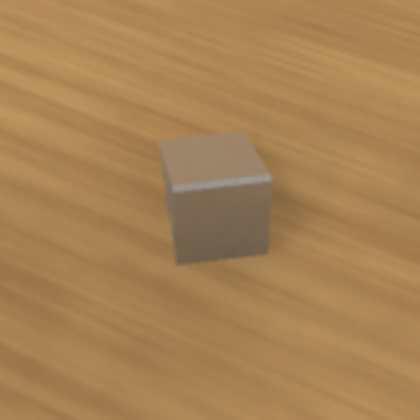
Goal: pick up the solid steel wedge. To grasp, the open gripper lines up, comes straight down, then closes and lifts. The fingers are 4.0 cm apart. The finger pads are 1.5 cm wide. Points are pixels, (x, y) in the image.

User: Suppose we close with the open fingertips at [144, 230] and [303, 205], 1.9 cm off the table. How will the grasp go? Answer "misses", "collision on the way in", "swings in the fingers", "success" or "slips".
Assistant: success
